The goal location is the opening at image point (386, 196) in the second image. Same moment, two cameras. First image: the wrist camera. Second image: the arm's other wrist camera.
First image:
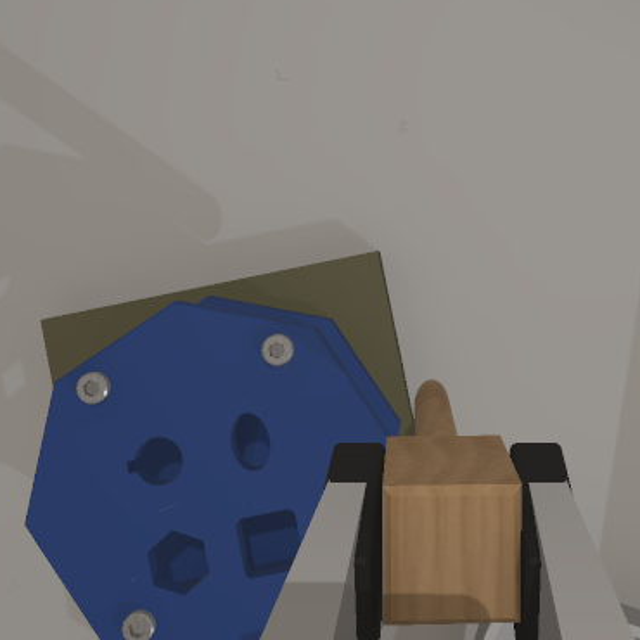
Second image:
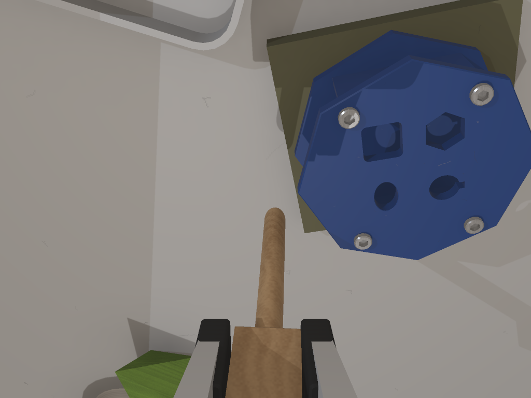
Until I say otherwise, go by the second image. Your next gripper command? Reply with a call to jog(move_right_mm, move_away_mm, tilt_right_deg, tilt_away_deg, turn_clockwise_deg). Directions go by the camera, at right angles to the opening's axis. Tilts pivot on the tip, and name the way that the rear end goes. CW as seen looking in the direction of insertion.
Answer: jog(39.6, 0.3, 2, 3, -12)

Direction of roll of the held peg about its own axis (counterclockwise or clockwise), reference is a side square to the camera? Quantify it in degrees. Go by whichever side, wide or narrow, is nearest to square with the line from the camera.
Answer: 2° counterclockwise
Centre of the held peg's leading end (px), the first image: (431, 407)
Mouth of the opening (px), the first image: (250, 442)
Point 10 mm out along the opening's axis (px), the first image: (239, 452)
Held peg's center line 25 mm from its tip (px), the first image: (435, 437)
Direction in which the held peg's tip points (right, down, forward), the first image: [-0.05, -0.01, 1.00]
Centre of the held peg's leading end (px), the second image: (274, 221)
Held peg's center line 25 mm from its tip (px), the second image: (272, 268)
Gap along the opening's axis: 4 mm
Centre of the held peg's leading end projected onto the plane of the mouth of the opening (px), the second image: (274, 214)
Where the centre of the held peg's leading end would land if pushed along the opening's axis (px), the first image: (431, 404)
